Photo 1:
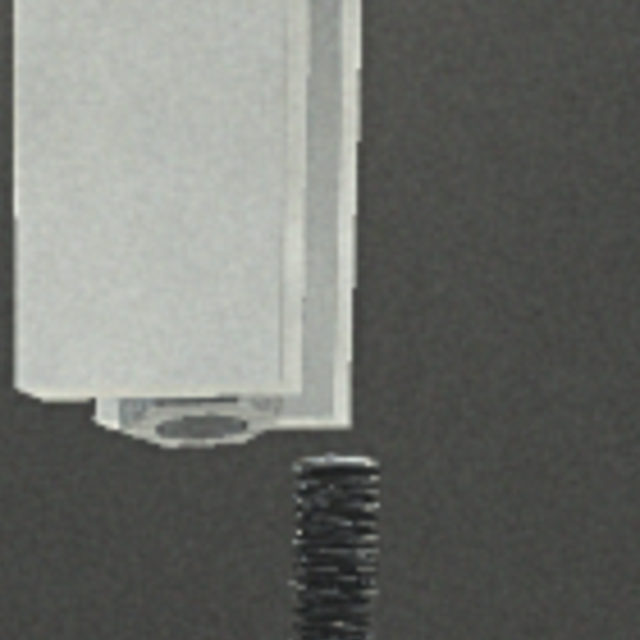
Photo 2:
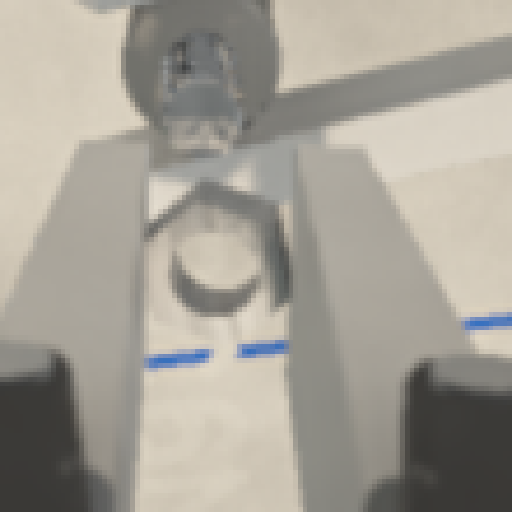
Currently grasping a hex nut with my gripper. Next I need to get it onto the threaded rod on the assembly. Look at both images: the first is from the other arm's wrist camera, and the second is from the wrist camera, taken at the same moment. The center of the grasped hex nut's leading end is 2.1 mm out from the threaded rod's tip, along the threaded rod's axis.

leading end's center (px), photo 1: (201, 427)
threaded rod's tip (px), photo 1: (337, 460)
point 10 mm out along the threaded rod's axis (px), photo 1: (340, 308)
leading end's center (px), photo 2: (220, 248)
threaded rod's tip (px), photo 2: (201, 118)
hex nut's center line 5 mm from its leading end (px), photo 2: (213, 275)
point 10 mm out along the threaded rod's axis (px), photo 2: (201, 150)
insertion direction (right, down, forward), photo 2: [0.03, -0.29, 0.96]
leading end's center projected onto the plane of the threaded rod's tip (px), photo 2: (220, 240)
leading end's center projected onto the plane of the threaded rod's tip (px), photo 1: (201, 459)
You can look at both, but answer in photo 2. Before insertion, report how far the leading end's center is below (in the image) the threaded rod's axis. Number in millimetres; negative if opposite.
9.0
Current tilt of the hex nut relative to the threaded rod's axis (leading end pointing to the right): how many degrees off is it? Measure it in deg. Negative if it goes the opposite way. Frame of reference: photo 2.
6.2
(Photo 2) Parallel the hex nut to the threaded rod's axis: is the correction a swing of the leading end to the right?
no
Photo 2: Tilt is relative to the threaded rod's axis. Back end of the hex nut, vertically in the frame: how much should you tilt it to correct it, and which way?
6.1°, up
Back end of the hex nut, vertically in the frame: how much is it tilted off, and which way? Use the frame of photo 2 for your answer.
6.1°, down
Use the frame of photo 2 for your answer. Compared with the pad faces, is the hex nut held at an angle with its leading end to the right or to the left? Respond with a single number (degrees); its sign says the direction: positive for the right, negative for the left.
6.1
